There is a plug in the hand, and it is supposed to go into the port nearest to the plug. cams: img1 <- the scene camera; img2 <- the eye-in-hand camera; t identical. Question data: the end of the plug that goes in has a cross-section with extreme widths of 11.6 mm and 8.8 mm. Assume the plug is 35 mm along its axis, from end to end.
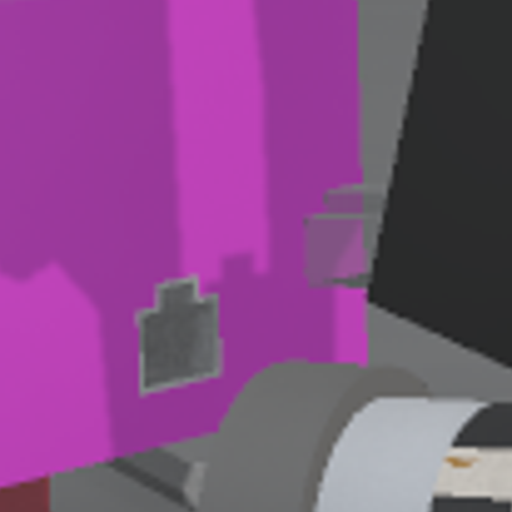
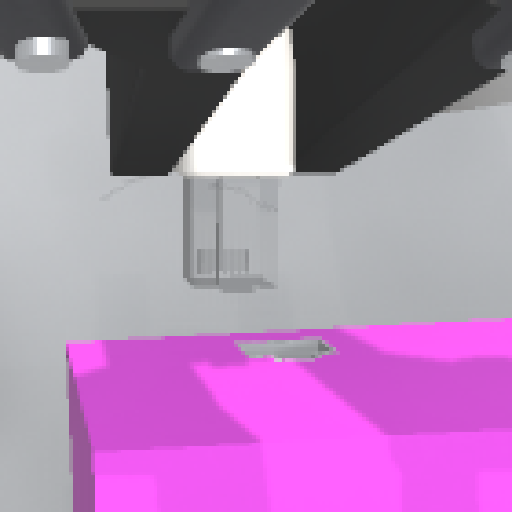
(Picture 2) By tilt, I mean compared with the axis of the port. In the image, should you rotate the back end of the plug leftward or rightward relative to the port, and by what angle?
Leftward, 2.8°

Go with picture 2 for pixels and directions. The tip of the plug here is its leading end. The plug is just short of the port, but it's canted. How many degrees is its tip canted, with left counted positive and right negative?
+2.8°

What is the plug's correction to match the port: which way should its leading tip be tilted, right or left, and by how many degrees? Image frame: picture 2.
Right, 2.8 degrees

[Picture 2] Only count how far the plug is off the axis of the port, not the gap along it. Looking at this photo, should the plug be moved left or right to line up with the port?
It should be moved right.

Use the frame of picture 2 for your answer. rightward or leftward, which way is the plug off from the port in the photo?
leftward

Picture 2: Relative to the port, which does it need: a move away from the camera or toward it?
away

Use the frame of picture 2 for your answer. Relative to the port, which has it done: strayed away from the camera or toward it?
toward

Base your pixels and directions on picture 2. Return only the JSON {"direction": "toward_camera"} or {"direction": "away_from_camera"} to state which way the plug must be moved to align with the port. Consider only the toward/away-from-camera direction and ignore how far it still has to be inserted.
{"direction": "away_from_camera"}
